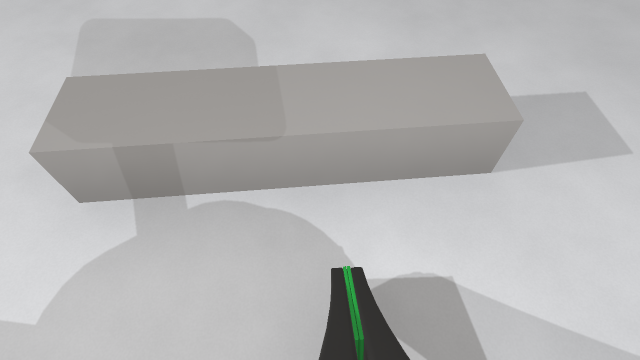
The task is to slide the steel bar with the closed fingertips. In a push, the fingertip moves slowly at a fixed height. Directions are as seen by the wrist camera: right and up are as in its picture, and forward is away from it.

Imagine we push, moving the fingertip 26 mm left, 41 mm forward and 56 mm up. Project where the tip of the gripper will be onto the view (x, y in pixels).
(280, 132)

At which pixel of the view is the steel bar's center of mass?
(286, 126)

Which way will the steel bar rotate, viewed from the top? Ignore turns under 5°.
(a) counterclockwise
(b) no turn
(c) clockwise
b
